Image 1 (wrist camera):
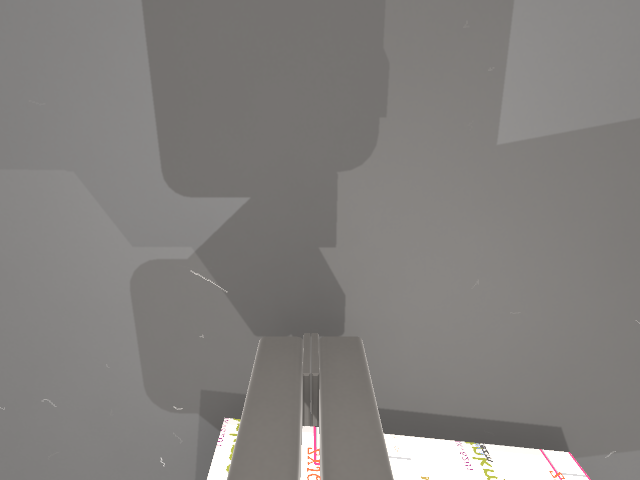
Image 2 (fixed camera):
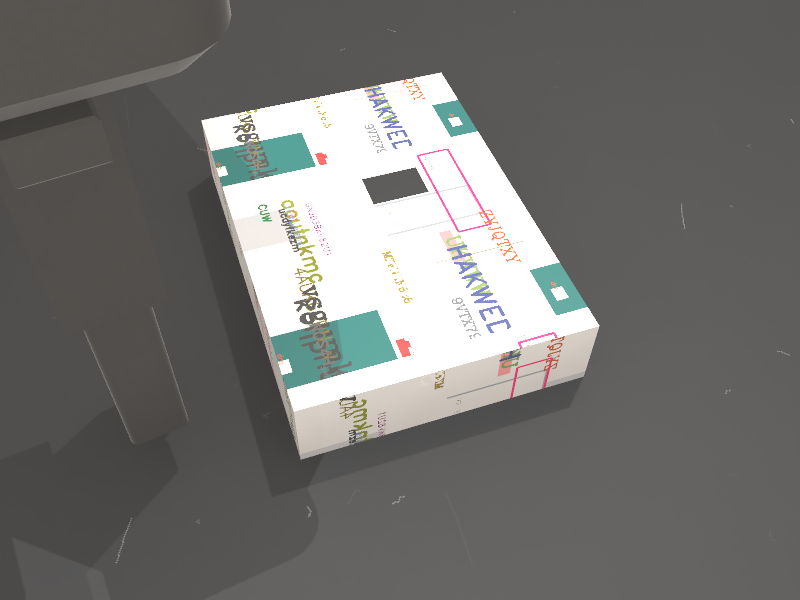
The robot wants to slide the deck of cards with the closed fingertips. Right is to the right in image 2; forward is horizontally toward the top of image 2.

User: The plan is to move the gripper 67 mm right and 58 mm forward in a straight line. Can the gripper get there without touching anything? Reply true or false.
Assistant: false
